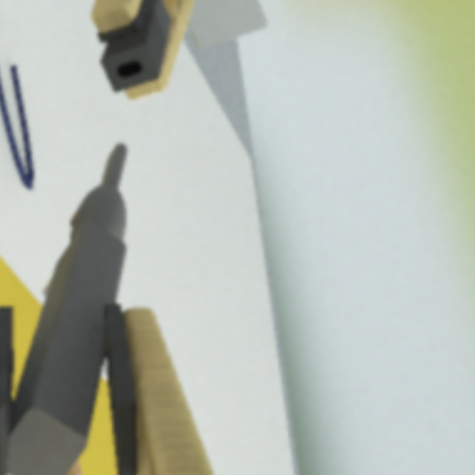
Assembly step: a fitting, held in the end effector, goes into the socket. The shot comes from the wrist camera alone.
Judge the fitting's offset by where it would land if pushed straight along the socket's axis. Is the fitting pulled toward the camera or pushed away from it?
pushed

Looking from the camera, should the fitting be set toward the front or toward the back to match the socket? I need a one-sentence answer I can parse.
It should be set toward the front.

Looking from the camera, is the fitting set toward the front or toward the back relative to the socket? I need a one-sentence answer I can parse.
It is set toward the back.

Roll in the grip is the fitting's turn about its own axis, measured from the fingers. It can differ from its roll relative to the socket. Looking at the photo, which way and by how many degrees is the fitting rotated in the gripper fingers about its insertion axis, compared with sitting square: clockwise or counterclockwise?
clockwise, 29.6°

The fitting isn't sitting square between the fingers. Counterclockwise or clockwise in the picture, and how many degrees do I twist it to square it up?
Counterclockwise, 29.6°

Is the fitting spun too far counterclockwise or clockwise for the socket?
Counterclockwise

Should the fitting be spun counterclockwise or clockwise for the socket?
Clockwise

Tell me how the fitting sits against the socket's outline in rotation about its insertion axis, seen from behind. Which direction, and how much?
Counterclockwise, 36.9 degrees
